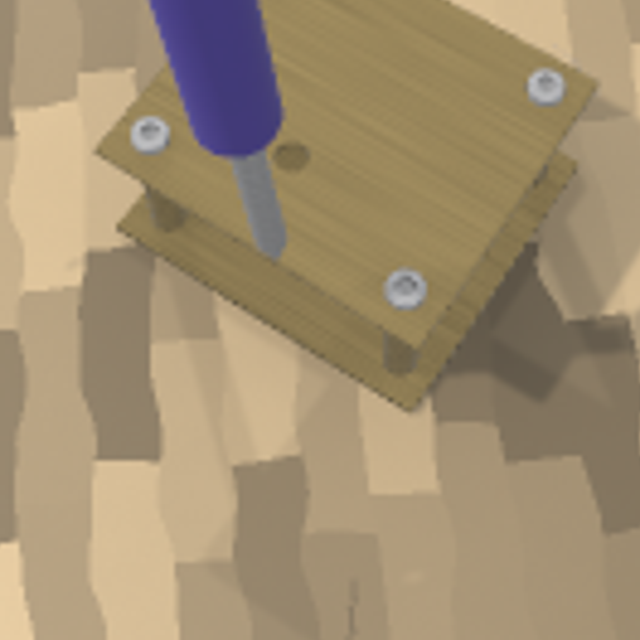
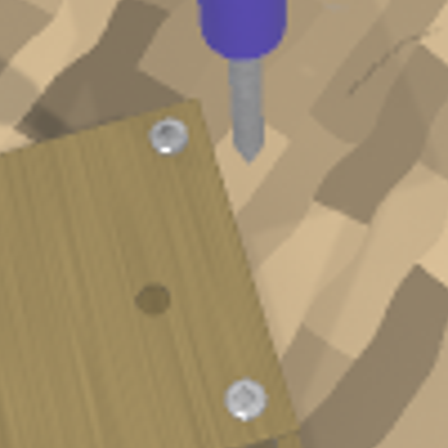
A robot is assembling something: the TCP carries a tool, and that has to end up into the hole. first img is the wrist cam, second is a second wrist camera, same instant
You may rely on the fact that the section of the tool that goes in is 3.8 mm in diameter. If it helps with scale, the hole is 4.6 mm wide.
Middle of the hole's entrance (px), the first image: (291, 157)
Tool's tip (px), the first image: (276, 258)
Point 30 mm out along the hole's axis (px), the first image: (282, 31)
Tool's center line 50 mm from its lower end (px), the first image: (214, 38)
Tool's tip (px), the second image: (249, 161)
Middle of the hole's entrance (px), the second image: (153, 299)
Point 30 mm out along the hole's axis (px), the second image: (114, 205)
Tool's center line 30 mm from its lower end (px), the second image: (244, 46)
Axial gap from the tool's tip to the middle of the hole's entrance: 11.4 mm
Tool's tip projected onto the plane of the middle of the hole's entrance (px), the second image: (257, 198)
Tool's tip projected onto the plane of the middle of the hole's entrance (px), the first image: (280, 296)
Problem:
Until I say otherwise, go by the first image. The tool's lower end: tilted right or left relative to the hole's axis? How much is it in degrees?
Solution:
Right, 4°
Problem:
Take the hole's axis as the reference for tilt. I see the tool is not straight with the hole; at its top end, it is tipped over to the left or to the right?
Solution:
It is tipped to the left.
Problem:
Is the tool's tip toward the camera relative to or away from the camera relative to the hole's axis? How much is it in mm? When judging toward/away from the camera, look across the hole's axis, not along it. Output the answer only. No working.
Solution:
Toward, 19.7 mm
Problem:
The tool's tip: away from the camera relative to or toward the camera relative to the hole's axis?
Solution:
Toward
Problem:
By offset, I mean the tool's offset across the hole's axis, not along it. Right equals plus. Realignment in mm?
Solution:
3.0 mm
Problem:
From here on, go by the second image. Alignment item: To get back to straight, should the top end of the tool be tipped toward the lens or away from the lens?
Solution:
The top end should be tipped 2° away from the lens.
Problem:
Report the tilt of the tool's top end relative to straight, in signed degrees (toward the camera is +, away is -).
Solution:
+2°
